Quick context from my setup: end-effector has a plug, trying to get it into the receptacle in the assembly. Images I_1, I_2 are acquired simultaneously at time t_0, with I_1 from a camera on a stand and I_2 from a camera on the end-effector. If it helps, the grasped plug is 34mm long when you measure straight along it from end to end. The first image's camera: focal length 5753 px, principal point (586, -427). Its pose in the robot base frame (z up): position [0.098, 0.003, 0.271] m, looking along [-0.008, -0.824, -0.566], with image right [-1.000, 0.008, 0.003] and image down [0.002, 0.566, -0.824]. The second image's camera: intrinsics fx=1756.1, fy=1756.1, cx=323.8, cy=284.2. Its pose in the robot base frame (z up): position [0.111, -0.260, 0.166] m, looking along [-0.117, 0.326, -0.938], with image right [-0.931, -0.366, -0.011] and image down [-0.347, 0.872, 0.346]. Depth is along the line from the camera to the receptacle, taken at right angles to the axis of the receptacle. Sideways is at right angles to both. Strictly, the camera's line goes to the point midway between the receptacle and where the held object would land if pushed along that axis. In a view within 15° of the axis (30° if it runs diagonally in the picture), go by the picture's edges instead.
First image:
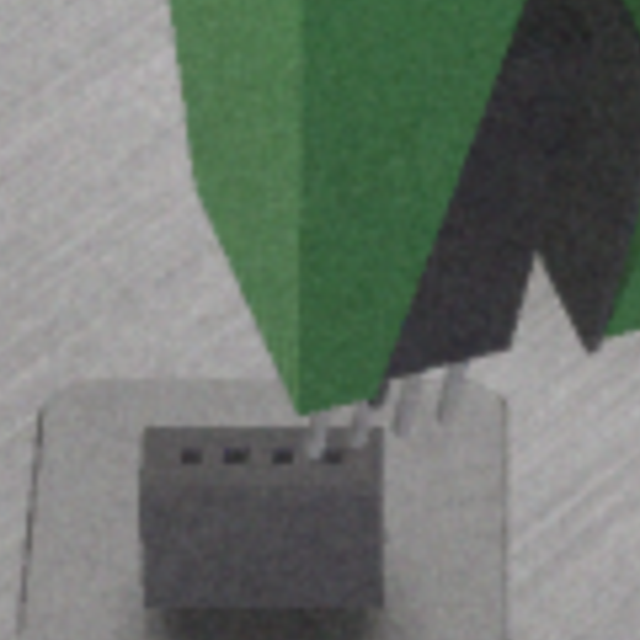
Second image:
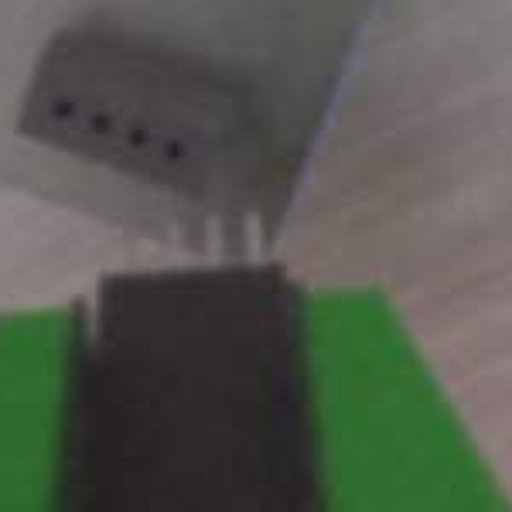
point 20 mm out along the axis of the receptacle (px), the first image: (249, 171)
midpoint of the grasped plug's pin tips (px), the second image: (193, 222)
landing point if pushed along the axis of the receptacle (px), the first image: (379, 490)
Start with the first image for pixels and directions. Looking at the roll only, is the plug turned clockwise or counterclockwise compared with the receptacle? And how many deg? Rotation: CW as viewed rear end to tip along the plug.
23.8° counterclockwise
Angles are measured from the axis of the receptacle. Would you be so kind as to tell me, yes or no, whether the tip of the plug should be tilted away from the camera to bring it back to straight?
No
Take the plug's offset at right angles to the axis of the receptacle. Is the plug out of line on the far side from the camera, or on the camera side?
On the camera side, 3.1 mm.
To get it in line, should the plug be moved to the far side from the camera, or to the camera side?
To the far side from the camera, 3.1 mm.
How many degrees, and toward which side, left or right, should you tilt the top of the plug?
8.8 degrees, left
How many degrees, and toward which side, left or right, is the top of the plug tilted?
8.8 degrees, right
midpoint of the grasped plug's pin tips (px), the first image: (378, 436)
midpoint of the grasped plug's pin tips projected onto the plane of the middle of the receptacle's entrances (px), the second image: (198, 203)
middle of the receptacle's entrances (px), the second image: (119, 131)
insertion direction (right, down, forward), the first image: [0.00, 0.82, 0.57]
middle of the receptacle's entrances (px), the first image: (260, 455)
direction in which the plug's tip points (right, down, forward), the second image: [-0.07, -0.57, 0.82]
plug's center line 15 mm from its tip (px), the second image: (195, 363)
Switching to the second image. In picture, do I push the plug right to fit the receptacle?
No
